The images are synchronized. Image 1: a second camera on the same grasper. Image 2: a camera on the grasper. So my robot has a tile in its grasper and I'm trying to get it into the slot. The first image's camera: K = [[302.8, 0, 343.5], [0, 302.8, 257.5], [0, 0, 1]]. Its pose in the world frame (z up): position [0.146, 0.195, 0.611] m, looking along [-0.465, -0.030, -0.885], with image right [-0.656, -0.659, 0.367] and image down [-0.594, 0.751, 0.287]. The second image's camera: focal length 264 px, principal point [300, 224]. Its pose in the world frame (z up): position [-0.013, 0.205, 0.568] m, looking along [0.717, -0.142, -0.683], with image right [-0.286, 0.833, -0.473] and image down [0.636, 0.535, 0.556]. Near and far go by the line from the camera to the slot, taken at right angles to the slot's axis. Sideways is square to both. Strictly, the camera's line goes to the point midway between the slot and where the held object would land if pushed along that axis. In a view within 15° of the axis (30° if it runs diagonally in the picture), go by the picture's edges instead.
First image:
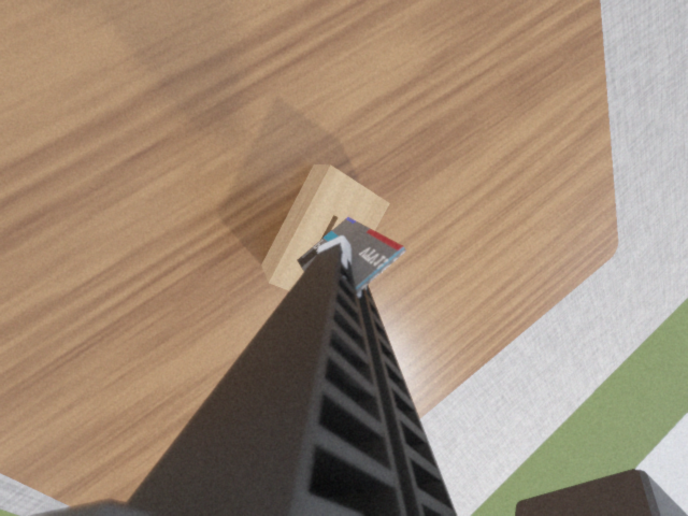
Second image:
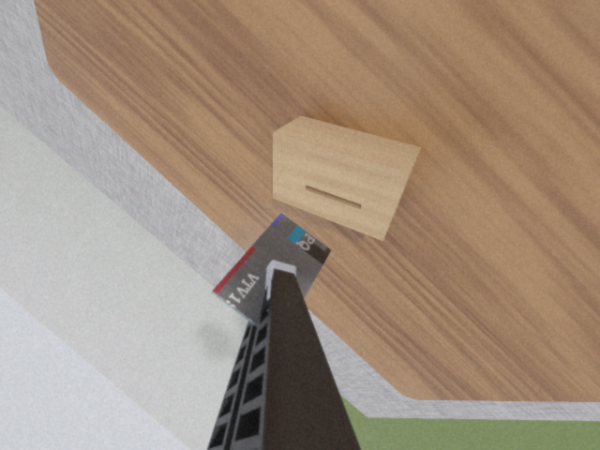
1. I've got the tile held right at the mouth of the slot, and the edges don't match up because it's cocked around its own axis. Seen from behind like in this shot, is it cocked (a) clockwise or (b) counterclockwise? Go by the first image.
a
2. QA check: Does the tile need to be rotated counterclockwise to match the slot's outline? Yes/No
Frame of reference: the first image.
Yes
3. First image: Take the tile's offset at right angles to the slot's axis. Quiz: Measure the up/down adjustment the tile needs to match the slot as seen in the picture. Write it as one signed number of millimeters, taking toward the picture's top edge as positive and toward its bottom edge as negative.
-8 mm
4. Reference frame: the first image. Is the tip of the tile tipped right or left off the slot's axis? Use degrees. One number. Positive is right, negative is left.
2
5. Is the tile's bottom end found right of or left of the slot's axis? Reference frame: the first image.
left
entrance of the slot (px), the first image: [322, 242]
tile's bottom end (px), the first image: [323, 239]
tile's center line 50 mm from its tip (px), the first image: [362, 276]
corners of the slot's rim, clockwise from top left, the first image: [333, 214], [338, 217], [310, 268], [305, 266]
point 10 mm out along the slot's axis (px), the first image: [327, 246]
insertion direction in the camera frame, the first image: [-0.37, -0.29, 0.88]
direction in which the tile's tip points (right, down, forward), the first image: [-0.33, -0.30, 0.89]
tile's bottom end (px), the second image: [305, 232]
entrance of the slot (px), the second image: [332, 196]
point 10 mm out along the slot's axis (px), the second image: [325, 205]
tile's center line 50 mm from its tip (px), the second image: [251, 308]
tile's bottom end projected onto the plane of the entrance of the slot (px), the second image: [324, 208]
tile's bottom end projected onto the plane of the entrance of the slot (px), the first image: [310, 229]
